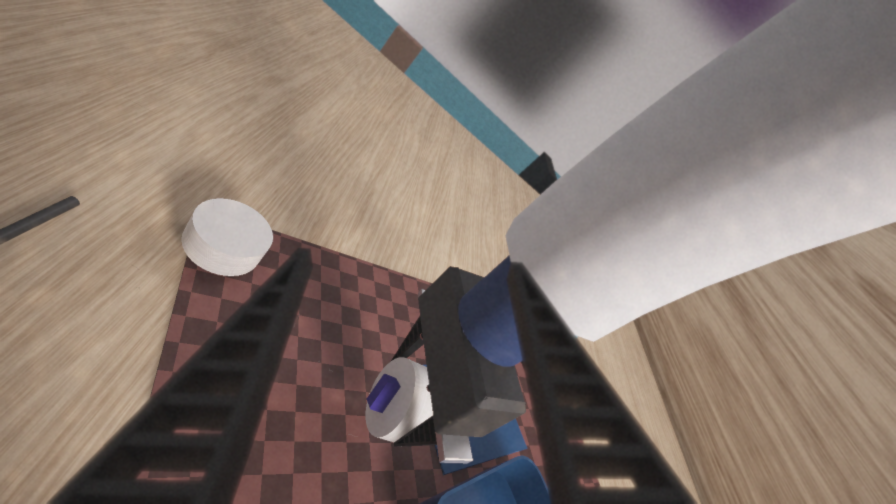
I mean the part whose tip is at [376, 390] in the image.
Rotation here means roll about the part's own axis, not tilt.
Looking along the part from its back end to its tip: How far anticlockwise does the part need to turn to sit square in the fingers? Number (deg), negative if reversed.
+31
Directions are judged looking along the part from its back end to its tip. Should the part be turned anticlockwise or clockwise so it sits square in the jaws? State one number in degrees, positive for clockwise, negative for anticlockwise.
-31
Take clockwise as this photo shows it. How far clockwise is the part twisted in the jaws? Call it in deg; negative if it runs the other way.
-31
